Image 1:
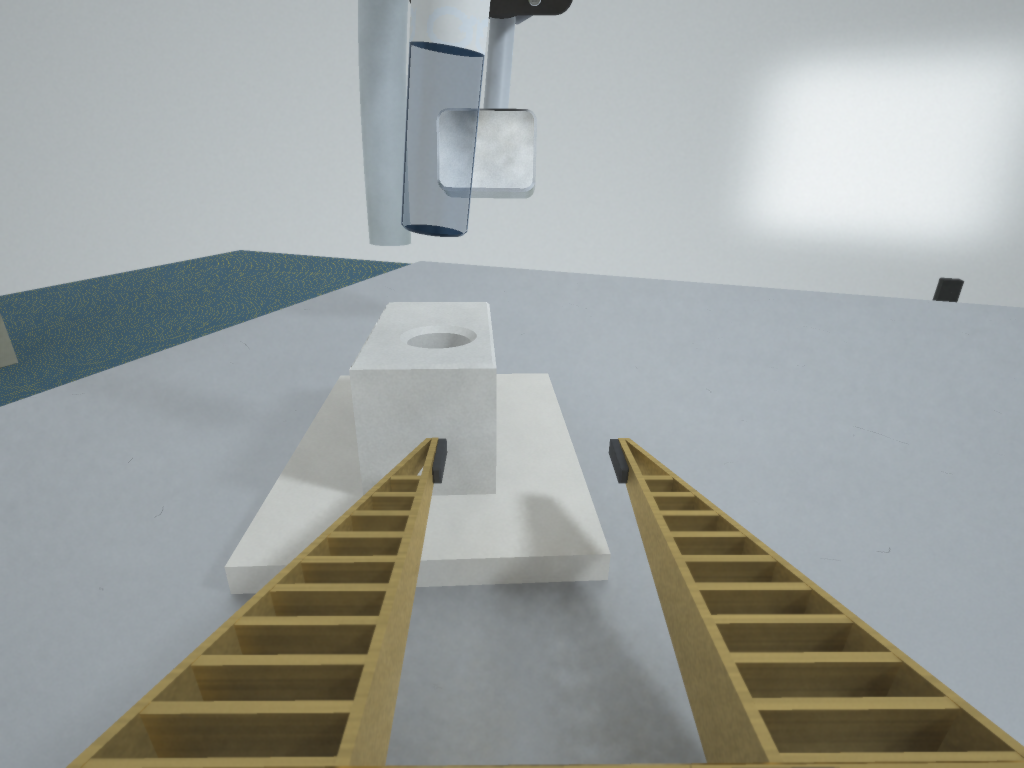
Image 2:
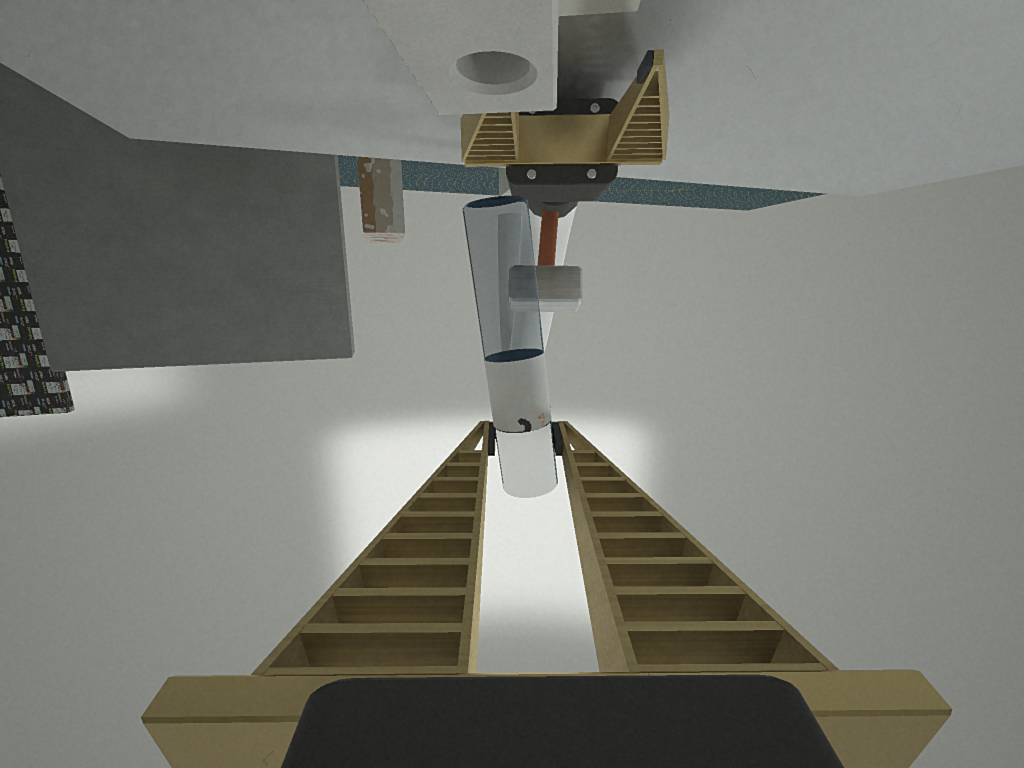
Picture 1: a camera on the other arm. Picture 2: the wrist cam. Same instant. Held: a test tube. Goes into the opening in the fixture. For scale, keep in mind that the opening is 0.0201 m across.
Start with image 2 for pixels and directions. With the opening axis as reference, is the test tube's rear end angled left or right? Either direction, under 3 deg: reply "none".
Right
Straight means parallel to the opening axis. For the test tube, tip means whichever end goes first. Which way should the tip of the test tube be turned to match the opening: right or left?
Right
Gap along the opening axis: 32.2 mm
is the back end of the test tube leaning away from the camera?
yes
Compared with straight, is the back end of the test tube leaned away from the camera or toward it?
Away from the camera
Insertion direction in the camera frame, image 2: [0.00, -0.97, -0.23]
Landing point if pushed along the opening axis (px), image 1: (438, 336)
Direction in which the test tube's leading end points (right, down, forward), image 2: [-0.12, -0.96, -0.26]
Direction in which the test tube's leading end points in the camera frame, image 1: [-0.14, 0.89, 0.43]
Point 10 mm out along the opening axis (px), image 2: (493, 116)
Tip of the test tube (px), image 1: (434, 230)
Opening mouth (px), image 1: (438, 336)
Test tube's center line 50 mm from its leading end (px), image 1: (448, 28)
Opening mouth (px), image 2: (493, 75)
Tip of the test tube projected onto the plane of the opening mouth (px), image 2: (493, 75)
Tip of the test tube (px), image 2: (494, 201)
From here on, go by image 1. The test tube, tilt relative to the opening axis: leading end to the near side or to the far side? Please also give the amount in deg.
Far side, 3 deg
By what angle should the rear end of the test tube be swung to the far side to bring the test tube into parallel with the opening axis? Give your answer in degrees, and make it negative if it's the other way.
3
